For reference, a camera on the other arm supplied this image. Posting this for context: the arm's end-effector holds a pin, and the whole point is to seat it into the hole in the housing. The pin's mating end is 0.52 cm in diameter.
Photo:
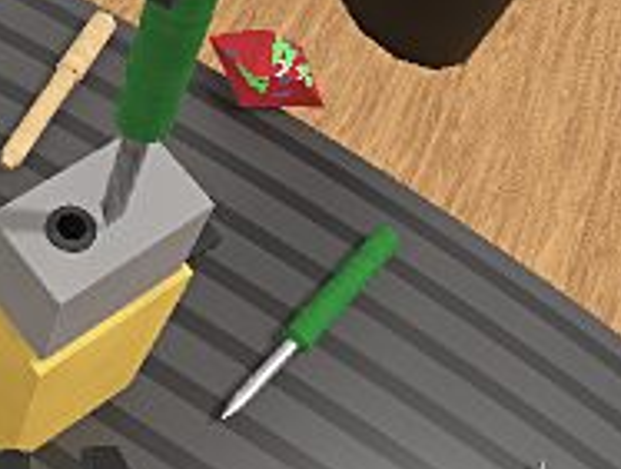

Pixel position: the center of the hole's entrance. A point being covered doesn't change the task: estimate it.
(71, 226)
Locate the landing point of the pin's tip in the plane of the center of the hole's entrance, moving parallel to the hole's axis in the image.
(107, 225)
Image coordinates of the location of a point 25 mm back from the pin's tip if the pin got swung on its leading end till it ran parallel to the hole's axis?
(130, 158)
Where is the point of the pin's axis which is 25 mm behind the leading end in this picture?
(129, 160)
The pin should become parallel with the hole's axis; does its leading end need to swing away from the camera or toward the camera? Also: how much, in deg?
1 degree toward
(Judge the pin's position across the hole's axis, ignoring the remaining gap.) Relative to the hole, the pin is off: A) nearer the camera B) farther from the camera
B
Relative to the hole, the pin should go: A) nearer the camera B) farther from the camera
A
